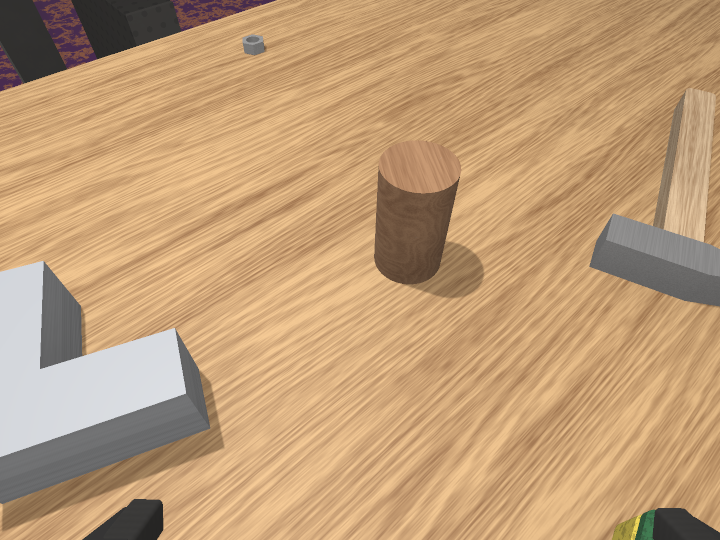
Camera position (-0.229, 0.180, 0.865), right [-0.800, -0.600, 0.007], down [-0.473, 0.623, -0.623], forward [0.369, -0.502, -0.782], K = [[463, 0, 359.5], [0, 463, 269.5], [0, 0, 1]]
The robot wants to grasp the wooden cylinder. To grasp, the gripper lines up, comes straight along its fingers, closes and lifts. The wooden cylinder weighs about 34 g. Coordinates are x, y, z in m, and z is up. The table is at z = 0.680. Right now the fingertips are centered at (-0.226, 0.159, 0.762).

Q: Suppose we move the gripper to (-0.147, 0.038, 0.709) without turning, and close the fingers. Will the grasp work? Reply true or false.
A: true

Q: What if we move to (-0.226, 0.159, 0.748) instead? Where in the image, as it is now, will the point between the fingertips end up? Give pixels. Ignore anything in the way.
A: (402, 531)

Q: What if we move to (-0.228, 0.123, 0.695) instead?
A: (451, 468)

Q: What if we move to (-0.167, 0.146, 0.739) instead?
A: (257, 363)
